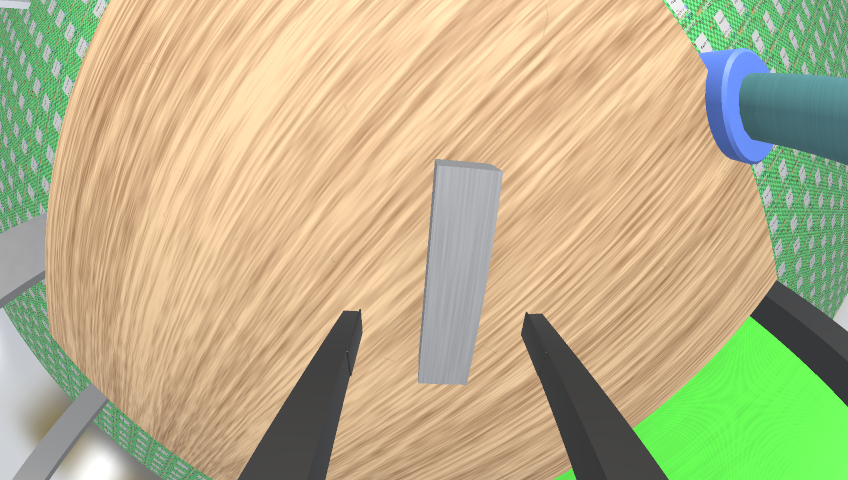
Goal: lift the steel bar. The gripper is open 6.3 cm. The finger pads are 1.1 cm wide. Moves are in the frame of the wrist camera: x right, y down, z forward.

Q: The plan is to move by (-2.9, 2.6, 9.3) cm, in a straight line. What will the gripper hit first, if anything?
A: The steel bar
